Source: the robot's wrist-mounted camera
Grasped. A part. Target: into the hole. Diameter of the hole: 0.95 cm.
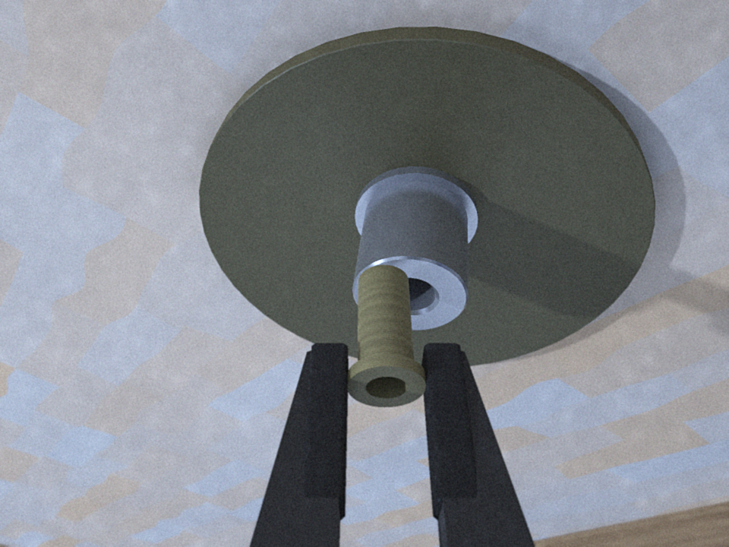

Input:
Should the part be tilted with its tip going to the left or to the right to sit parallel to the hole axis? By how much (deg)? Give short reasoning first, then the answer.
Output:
Tip at [383, 281]
20 mm back along its center line: [386, 385]
If it were straight, that would be at [370, 386]
The difference has a component of 15.6 px to the right
At about 6.9 px/mm, that's 15.6 / 6.9 = 2.3 mm
Its rear end leans asin(2.3 / 20) = 7° that way, so its tip points to the left
Answer: 7 degrees right

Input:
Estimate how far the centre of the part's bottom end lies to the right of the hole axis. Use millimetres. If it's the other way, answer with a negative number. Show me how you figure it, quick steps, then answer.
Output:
Tip at [383, 281], hole at [409, 297]
Gap along the axis ≈ 4.2 mm
Pushed straight in, it lands at [385, 263]
Its miss has a component of 27.1 px to the left
Scale that way ≈ 5.62 px/mm
Offset = 27.1 / 5.62 = 4.8 mm
Answer: -4.8

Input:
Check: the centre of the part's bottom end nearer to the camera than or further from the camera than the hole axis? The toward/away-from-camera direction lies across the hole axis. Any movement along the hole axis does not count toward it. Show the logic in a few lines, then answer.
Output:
Tip at [383, 281], hole at [409, 297]
Gap along the axis ≈ 4.2 mm
Pushed straight in, it lands at [385, 263]
Its miss has a component of 31.4 px nearer to the camera
Scale that way ≈ 3.65 px/mm
Offset = 31.4 / 3.65 = 8.6 mm
Answer: Nearer

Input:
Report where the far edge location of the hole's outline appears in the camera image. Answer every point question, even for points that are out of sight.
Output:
[407, 312]

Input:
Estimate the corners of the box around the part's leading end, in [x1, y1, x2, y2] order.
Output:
[358, 264, 408, 297]

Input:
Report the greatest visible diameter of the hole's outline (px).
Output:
52

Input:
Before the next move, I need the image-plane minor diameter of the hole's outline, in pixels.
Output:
32

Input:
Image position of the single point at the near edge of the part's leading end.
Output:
[384, 264]

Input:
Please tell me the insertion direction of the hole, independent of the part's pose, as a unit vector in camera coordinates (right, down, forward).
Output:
[0.11, -0.75, 0.65]

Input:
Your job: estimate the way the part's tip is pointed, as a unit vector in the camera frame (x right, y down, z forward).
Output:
[0.00, -0.74, 0.67]
